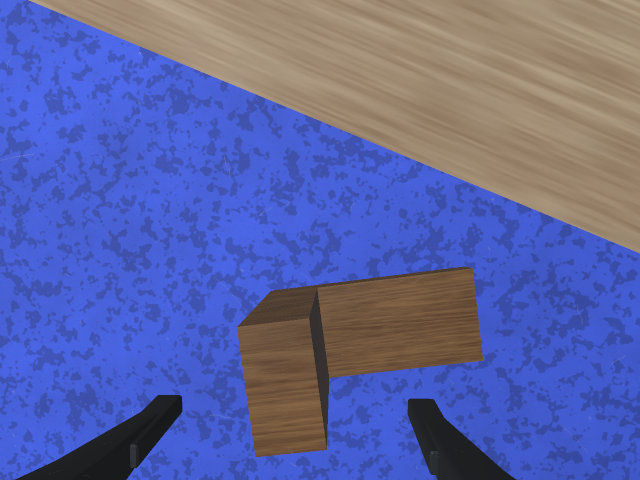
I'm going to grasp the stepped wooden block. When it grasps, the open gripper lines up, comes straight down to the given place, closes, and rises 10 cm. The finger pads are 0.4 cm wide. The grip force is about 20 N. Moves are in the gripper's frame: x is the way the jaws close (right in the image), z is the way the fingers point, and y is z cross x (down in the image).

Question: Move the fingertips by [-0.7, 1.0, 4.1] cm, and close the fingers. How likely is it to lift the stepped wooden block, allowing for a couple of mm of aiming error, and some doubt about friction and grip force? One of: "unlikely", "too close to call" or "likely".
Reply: likely

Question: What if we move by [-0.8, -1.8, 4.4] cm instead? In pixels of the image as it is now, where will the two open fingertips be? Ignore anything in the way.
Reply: [203, 327] and [374, 328]

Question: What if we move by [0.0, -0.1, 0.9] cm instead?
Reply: [191, 389] and [402, 392]

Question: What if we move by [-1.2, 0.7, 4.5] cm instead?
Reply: [198, 371] and [366, 373]

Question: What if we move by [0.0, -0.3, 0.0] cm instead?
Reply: [182, 396] and [407, 400]

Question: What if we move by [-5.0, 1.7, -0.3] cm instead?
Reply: [57, 448] and [279, 452]

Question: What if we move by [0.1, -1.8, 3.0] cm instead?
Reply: [210, 334] and [396, 336]

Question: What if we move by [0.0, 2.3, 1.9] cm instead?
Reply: [201, 431] and [398, 435]

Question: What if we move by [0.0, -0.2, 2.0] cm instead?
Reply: [202, 375] and [398, 377]
